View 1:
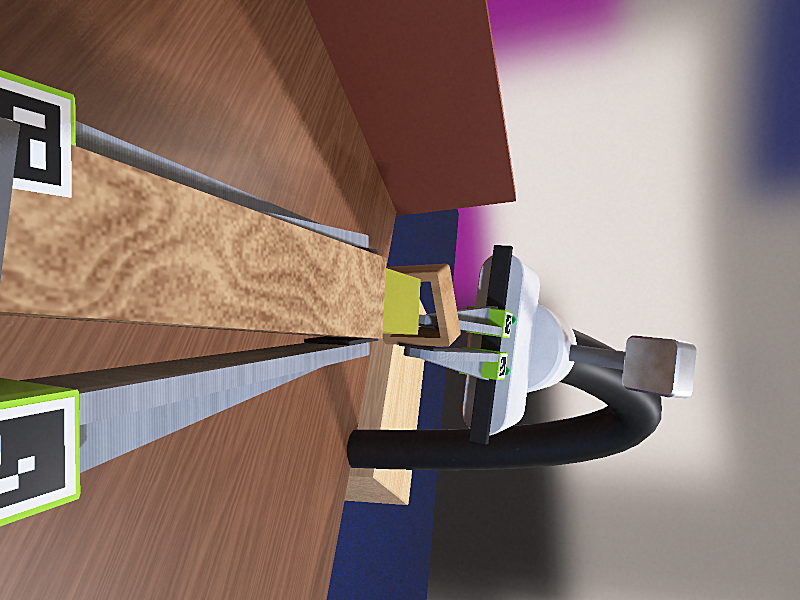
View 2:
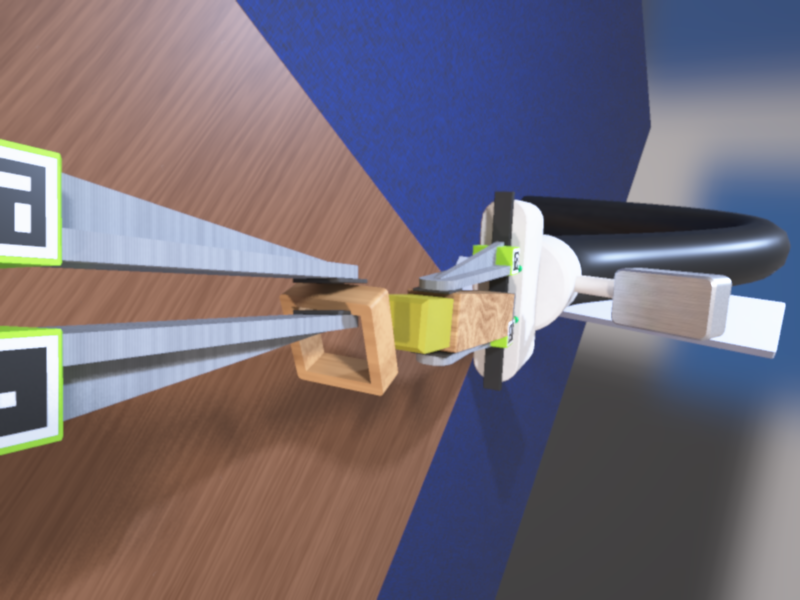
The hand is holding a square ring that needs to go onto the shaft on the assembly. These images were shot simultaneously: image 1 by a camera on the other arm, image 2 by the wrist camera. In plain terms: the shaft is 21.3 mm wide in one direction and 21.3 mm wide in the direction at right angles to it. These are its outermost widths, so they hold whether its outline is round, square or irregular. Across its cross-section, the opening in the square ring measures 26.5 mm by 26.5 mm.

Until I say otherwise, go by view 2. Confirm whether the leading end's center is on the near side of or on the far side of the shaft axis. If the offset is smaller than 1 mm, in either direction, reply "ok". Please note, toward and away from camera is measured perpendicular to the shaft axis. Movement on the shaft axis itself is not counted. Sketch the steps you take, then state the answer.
View 2: leading end at [349, 327], shaft at [399, 323]
View 1: leading end at [409, 310], shaft at [397, 307]
Let g be the gap along the axis, d the offset away from view 2's camera, and s the offset downward in view 2
s ≈ -0.9 mm
In view 2 it looks 18.0 mm out along the axis: 0.44 g + 0.9 d = 18.0
In view 1 it looks 5.5 mm out along the axis: 0.49 g - 0.87 d + 0.06 s = 5.5
Solving: g = 25.1 mm, d = 7.7 mm
Answer: far side

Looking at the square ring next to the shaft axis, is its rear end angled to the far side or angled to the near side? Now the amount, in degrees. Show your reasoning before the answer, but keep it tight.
Leading end at [349, 327]
10 mm back along its center line: [334, 341]
If it were straight, that would be at [333, 328]
The difference has a component of 1.8 px to the far side
At about 2.47 px/mm, that's 1.8 / 2.47 = 0.7 mm
Its rear end leans asin(0.7 / 10) = 4° that way, so its leading end points to the near side
Answer: far side, 4°

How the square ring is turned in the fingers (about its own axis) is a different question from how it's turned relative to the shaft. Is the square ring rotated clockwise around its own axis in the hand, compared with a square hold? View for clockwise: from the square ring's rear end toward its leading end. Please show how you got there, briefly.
Across its leading end, its midline runs from [341, 283] to [356, 367]
Square in the fingers, that would run from [336, 282] to [361, 368]
So it's rolled about 7° clockwise
Answer: yes

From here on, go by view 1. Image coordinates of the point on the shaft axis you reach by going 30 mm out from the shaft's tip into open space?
[429, 313]

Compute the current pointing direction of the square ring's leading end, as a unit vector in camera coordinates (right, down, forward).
[-0.47, 0.34, -0.81]

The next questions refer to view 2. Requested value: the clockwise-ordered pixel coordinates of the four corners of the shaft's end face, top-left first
[382, 299], [421, 304], [418, 348], [379, 342]

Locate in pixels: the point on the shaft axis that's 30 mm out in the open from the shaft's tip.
[361, 328]

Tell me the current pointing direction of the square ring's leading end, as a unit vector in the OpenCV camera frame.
[0.40, -0.45, 0.80]

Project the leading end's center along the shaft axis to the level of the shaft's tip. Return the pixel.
[382, 323]

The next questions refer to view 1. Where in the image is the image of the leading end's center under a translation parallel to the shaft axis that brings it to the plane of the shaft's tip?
[380, 305]

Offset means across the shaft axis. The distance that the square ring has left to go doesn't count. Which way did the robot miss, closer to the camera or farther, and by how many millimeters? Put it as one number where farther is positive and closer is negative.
+7.8 mm

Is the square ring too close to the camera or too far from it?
Too far
